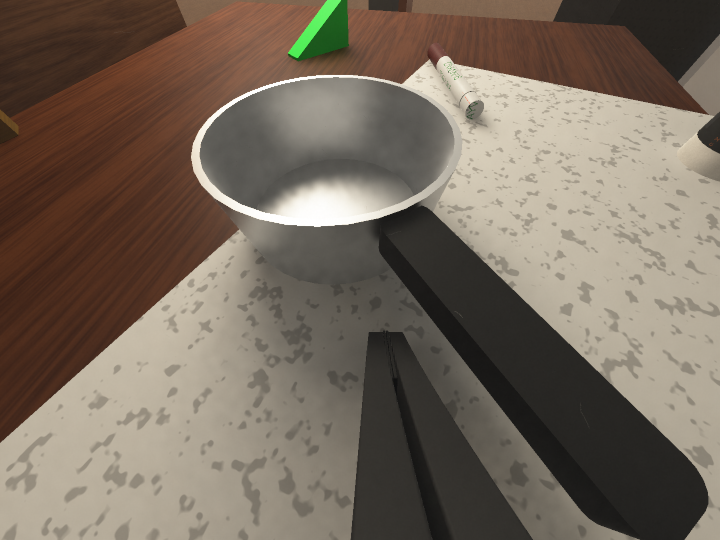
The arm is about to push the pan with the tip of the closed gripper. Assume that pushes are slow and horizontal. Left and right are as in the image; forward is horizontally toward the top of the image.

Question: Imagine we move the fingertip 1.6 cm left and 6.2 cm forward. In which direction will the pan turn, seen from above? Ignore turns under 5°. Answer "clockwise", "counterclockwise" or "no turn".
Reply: no turn
